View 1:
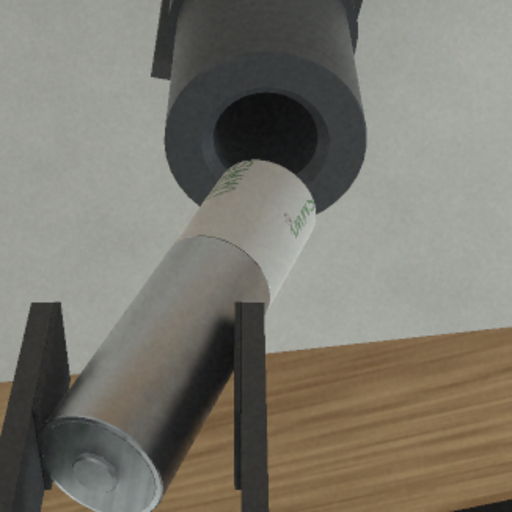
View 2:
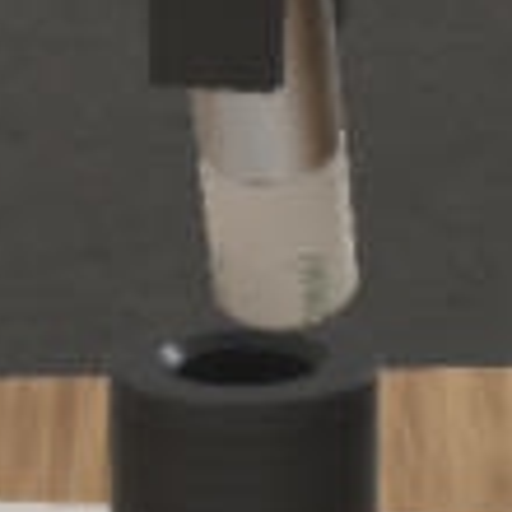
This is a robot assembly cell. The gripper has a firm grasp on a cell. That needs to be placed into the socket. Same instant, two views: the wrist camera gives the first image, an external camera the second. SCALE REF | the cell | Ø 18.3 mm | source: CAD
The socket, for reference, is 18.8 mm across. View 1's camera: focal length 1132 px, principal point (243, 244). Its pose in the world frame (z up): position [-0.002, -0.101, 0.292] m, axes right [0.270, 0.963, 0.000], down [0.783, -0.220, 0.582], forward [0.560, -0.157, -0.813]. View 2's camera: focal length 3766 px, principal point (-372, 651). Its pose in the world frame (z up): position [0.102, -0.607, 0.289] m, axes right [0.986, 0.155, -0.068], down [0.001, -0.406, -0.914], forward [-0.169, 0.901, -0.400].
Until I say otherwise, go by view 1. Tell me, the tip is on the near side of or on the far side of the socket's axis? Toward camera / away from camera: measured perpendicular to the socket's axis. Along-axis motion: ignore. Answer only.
far side
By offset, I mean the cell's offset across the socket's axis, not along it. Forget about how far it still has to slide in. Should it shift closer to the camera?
Yes
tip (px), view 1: (266, 204)
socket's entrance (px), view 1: (265, 144)
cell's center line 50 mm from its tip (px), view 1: (145, 394)
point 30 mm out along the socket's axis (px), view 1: (268, 242)
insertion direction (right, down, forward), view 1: [0.00, -0.58, 0.81]
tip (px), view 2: (285, 285)
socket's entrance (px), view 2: (242, 357)
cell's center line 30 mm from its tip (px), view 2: (266, 100)
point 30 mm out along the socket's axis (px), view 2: (242, 140)
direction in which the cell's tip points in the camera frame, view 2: [0.20, 0.71, 0.67]
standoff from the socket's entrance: 10.5 mm
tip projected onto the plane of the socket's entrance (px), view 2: (285, 360)
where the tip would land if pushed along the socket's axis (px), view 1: (265, 172)
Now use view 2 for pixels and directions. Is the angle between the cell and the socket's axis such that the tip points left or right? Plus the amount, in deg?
right, 5°
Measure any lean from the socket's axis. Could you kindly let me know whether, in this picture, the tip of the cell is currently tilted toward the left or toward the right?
The tip is tilted toward the right.
